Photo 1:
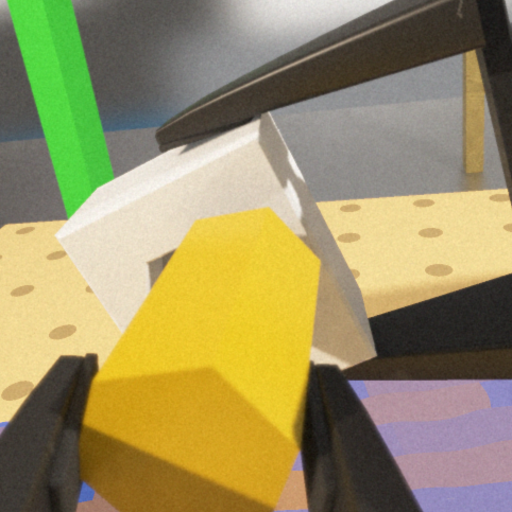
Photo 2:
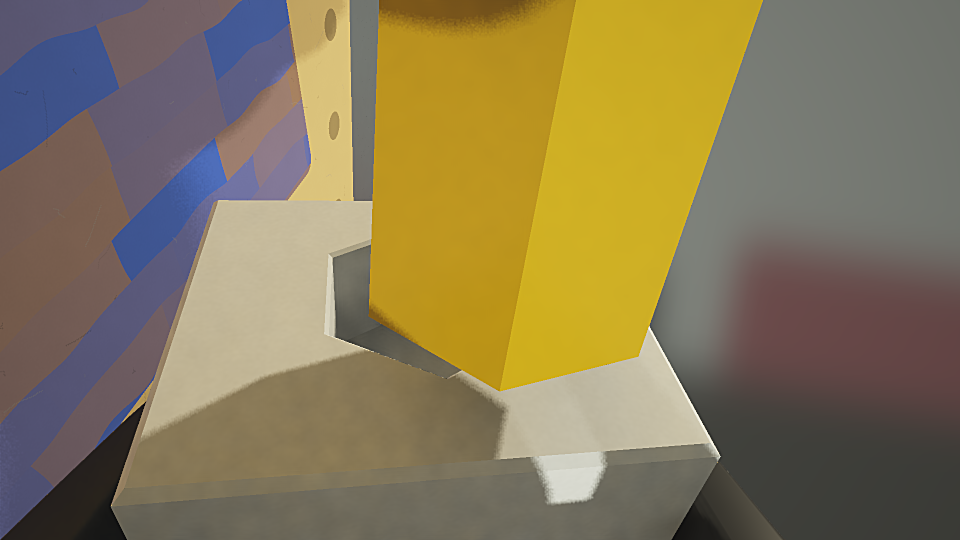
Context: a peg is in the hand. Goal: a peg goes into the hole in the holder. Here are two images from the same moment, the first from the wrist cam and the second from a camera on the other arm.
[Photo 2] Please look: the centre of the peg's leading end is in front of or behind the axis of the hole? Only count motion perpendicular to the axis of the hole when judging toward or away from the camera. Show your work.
Photo 2: tip at (506, 292), hole at (433, 288)
Photo 1: tip at (247, 272), hole at (207, 298)
Let g be the gap along the axis, d the offset away from photo 2's camera, and s the offset to the right in photo 2
s ≈ 8.8 mm
In photo 2 it looks 0.1 mm out along the axis: 0.77 g + 0.64 d - 0.04 s = 0.1
In photo 1 it looks 6.7 mm across the axis (right is positive): -0.87 d - 0.49 s = 6.7
Solving: g = 11.1 mm, d = -12.7 mm
So: in front
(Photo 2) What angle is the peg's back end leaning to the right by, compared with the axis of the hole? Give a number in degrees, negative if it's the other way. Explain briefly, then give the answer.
Tip at (506, 292)
20 mm back along its center line: (539, 110)
If it were straight, that would be at (537, 118)
The difference has a component of 3.0 px to the right
At about 11.27 px/mm, that's 3.0 / 11.27 = 0.3 mm
Its back end leans asin(0.3 / 20) = 1° that way, so its tip points to the left
So: +1
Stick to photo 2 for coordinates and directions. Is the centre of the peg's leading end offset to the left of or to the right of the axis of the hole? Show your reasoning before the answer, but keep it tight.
Tip at (506, 292), hole at (433, 288)
Gap along the axis ≈ 11.2 mm
Pushed straight in, it lands at (493, 364)
Its miss has a component of 69.1 px to the right
Scale that way ≈ 7.86 px/mm
Offset = 69.1 / 7.86 = 8.8 mm
So: right
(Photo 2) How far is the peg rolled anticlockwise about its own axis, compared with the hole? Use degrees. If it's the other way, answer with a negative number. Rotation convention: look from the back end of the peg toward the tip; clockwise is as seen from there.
-14
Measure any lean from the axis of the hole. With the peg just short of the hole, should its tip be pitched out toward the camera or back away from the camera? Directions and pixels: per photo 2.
Back away from the camera
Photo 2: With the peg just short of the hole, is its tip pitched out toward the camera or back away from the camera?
Out toward the camera
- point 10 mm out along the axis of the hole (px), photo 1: (202, 319)
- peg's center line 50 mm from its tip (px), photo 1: (192, 431)
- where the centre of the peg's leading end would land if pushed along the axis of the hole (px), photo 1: (250, 251)
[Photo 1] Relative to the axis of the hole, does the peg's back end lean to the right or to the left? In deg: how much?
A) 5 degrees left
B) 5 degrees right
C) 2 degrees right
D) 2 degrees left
A
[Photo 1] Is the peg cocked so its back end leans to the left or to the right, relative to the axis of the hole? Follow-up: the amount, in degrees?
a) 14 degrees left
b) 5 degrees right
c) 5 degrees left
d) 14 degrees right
c
